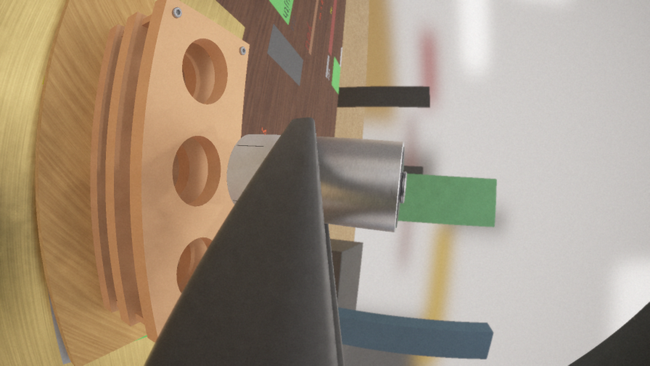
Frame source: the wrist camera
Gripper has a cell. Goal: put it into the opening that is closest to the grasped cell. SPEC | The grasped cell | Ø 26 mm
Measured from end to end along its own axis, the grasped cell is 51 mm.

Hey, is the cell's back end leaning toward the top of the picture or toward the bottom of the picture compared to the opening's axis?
down
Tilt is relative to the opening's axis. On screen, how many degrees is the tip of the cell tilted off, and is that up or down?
2°, up
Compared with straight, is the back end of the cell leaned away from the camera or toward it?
Away from the camera
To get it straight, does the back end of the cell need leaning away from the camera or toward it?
Toward the camera
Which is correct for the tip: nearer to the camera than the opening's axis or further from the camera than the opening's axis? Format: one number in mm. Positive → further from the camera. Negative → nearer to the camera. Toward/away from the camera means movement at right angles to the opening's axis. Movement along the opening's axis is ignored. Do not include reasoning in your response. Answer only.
+2.6
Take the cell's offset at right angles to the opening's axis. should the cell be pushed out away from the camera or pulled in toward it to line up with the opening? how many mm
pulled in toward the camera, 2.6 mm
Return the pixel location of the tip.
(248, 172)
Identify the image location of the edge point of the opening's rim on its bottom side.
(197, 206)
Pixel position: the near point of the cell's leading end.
(226, 171)
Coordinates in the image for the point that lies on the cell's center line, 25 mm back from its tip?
(318, 179)
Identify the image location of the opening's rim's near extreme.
(172, 169)
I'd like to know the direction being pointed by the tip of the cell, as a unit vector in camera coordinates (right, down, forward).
[-0.95, -0.10, 0.29]
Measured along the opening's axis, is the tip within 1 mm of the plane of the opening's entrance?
no
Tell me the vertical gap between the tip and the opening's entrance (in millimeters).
21.5
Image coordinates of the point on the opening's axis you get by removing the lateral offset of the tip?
(244, 173)
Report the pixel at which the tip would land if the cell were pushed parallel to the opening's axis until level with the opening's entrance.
(203, 170)
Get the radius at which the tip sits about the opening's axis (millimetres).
2.6
